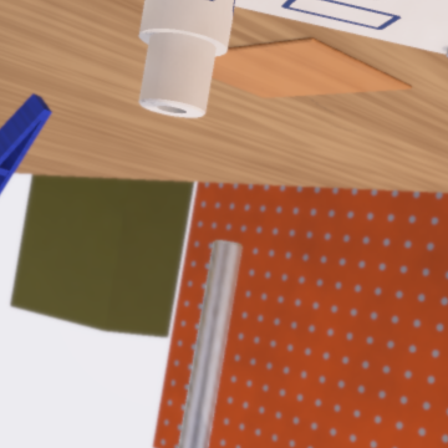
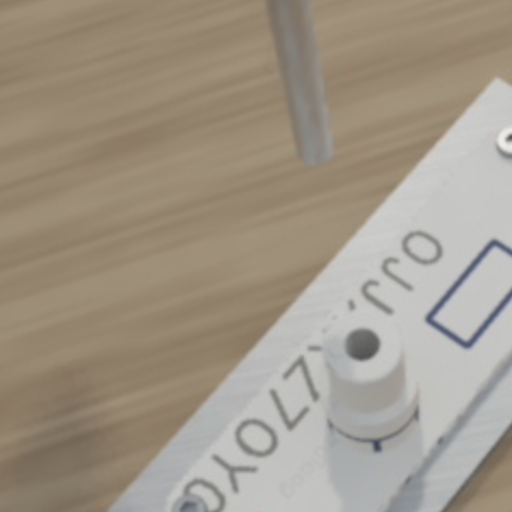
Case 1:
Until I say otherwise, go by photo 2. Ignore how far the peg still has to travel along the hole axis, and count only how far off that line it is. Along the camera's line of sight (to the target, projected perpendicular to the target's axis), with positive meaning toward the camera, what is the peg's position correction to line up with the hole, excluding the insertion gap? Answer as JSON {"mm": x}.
{"mm": 19}
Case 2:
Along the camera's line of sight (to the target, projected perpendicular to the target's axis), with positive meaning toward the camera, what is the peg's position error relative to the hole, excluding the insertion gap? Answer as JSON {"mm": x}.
{"mm": -19}
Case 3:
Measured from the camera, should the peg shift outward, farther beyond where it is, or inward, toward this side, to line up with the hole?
Inward
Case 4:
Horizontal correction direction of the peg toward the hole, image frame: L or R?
R
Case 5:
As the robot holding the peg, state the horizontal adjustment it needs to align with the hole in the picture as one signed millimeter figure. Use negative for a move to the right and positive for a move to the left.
-2 mm
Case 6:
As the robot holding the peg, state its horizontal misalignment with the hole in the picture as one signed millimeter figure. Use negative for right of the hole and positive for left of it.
+2 mm
